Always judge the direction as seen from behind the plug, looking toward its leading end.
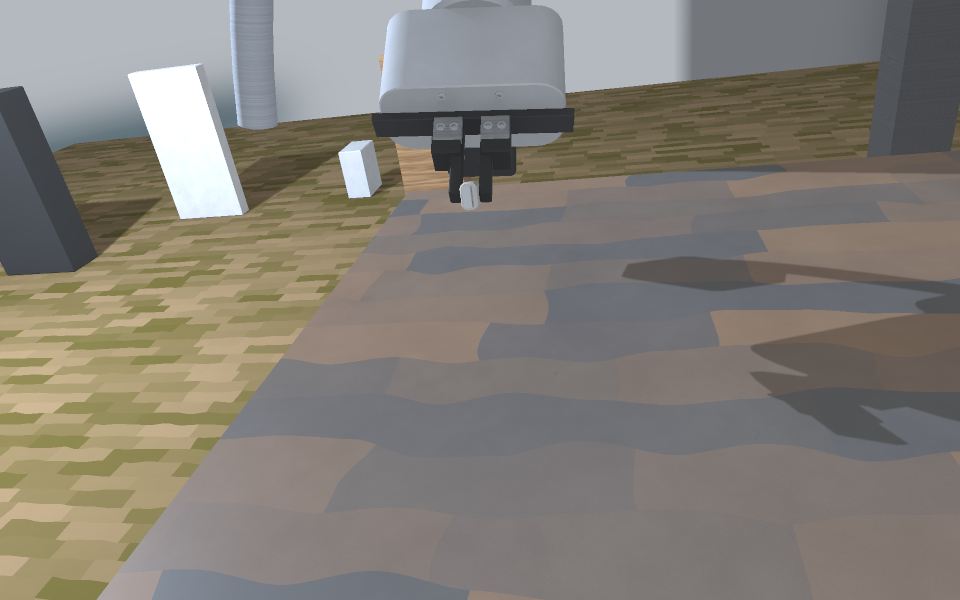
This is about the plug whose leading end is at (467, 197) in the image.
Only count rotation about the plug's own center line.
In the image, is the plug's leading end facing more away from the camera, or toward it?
toward

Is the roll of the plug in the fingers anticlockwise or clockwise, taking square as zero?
clockwise
